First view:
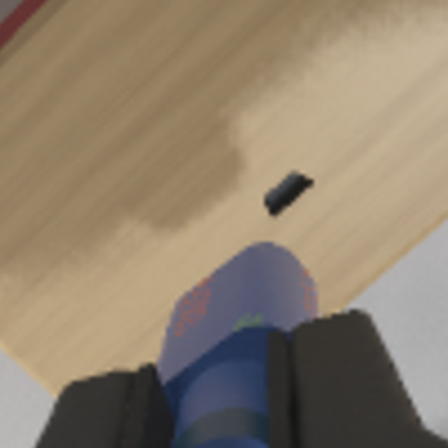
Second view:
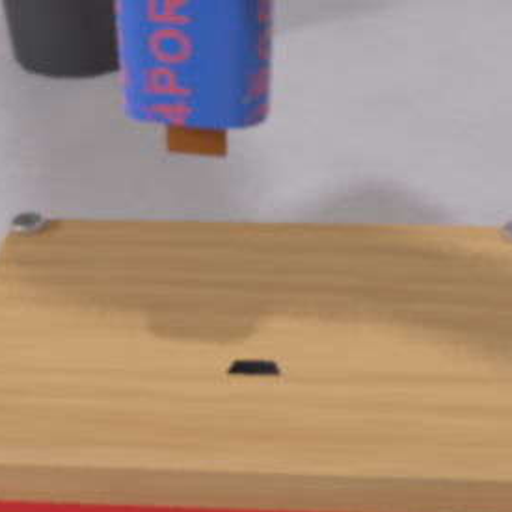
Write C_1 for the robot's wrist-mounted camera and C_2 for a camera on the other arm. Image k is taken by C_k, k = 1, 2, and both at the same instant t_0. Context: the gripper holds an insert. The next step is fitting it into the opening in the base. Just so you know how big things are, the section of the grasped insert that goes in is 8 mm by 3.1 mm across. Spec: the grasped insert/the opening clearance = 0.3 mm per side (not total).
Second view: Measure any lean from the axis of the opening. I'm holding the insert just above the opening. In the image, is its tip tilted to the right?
No
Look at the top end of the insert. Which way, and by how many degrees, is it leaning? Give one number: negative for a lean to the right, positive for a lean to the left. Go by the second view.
-3°
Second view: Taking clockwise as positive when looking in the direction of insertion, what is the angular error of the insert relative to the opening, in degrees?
5°
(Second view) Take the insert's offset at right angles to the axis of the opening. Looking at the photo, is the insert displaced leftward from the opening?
Yes
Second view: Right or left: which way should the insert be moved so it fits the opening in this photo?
right
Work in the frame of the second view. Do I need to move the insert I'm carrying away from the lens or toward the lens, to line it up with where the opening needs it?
I need to move it toward the lens.
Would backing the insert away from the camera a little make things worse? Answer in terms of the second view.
Yes
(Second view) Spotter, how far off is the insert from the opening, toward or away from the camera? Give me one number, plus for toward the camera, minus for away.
-2 mm
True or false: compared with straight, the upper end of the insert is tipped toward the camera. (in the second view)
False
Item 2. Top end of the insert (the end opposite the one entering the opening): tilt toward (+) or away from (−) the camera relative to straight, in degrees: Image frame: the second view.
-4°
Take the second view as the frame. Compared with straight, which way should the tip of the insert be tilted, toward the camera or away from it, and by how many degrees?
Away from the camera, 4°
